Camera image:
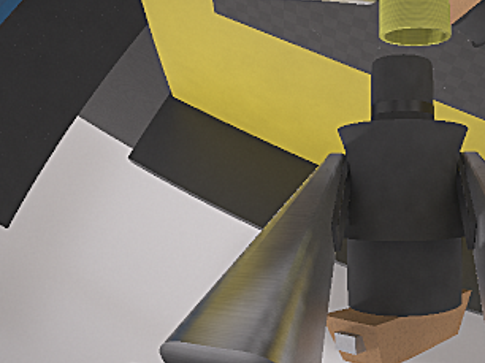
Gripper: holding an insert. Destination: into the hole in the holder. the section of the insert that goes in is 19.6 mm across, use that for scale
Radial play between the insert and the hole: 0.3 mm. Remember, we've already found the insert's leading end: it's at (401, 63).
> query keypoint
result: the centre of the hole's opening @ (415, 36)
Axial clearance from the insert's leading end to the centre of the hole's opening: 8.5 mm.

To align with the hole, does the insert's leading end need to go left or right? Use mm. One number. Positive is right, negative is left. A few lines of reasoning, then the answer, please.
Tip at (401, 63), hole at (415, 36)
Gap along the axis ≈ 8.5 mm
Pushed straight in, it lands at (401, 38)
Its miss has a component of 13.6 px left
Scale that way ≈ 3.1 px/mm
Offset = 13.6 / 3.1 = 4.4 mm
Answer: 4.4

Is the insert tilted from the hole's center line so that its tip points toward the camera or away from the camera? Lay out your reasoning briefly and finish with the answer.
If it were straight, the insert would be seen about 78° from end-on
It's seen about 72° from end-on
Its tail end leans 78 - 72 = 6° toward the camera, so its tip points away from the camera
Answer: Away
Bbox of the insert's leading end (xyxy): [372, 54, 430, 71]
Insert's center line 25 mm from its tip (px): (402, 141)
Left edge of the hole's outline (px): (384, 37)
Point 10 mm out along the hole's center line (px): (415, 67)
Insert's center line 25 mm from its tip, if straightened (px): (402, 142)
